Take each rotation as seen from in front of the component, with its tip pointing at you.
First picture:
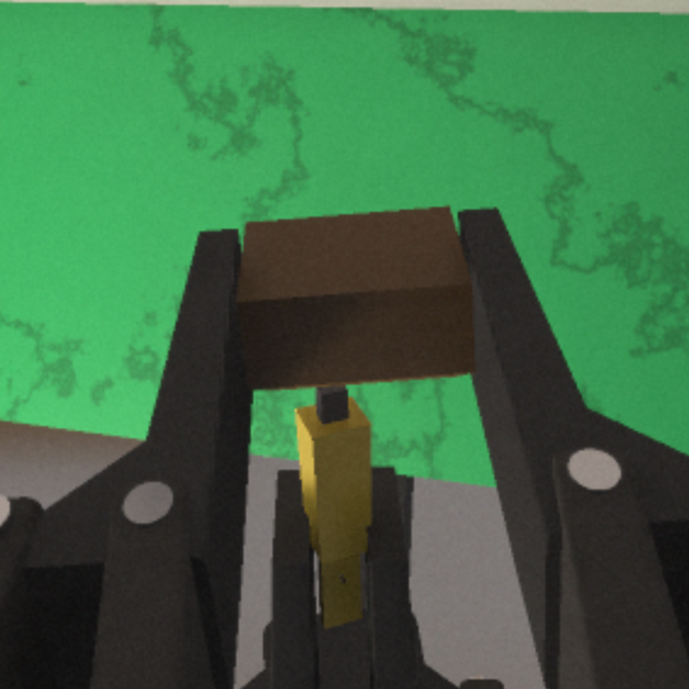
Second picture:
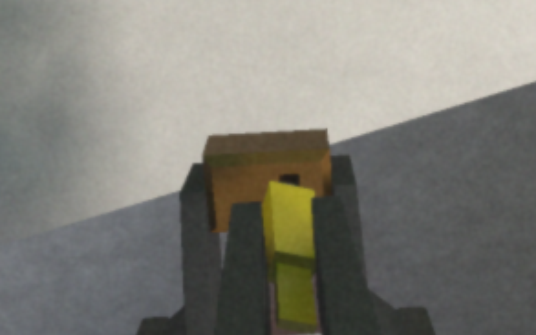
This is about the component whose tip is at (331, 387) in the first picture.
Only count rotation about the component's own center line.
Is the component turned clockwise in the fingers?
no

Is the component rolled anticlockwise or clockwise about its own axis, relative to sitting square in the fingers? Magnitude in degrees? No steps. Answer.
19° anticlockwise
